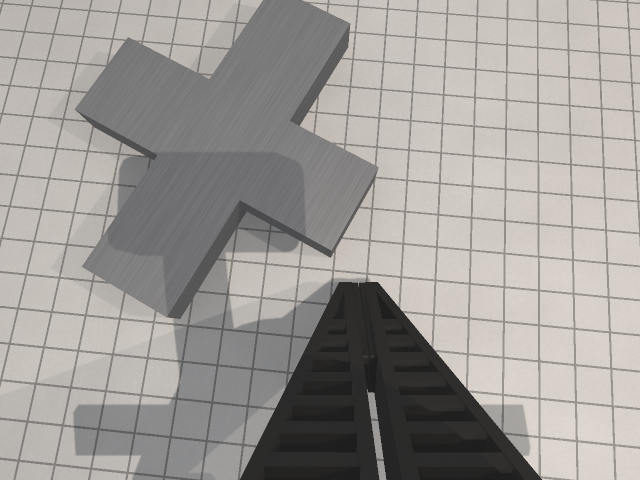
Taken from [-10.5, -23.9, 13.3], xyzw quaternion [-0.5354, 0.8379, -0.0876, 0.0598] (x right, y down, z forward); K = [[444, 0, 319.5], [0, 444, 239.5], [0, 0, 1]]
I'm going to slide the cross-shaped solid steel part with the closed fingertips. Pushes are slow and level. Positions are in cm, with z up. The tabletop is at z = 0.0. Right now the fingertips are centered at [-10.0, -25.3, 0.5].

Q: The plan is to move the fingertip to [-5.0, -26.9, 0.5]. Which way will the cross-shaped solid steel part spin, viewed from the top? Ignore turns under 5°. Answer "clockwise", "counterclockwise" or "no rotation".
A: counterclockwise

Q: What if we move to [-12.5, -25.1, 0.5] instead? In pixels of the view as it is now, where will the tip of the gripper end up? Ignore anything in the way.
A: [392, 383]
